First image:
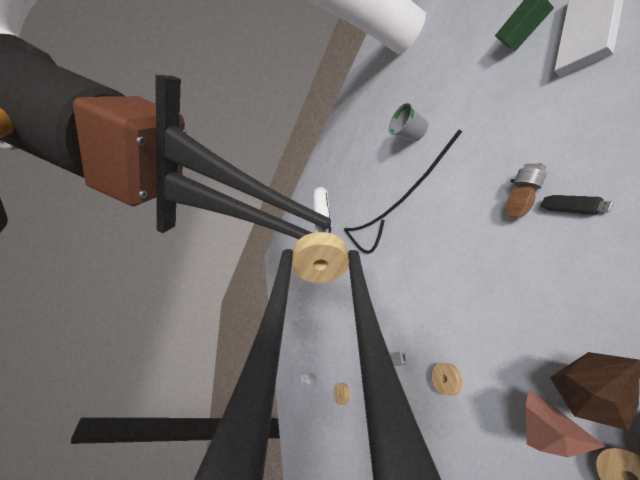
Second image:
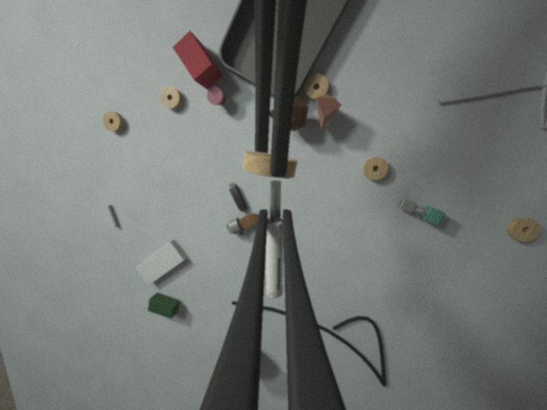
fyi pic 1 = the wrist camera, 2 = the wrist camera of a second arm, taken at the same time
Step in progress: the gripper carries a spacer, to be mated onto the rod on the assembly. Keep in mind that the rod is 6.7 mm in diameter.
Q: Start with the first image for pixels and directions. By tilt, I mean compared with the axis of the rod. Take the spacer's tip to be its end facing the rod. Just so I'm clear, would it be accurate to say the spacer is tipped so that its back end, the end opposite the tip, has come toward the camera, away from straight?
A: No
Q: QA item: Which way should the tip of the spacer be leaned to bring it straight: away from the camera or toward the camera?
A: The tip should be leaned 9° away from the camera.
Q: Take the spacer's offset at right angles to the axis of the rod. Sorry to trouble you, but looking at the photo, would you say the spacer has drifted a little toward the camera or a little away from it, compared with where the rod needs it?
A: toward
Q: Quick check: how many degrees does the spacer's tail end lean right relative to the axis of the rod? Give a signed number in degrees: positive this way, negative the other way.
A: -1
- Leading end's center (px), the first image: (320, 252)
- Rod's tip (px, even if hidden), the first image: (324, 252)
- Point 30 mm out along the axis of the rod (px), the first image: (327, 290)
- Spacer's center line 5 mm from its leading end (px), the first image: (320, 259)
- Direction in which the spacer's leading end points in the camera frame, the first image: [-0.02, -0.69, 0.72]
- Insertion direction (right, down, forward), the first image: [-0.02, -0.57, 0.82]
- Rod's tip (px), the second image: (275, 181)
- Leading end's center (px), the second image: (268, 172)
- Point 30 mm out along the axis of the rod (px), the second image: (276, 126)
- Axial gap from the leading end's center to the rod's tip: 6.2 mm
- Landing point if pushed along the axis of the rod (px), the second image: (268, 183)
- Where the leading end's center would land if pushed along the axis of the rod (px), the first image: (319, 245)
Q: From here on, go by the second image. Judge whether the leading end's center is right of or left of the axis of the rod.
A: Left
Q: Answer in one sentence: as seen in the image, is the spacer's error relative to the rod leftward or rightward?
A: Its error is leftward.
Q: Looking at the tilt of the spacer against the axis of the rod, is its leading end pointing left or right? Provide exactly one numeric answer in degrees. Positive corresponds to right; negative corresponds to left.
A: -9
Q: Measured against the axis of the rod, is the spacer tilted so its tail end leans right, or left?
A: Right
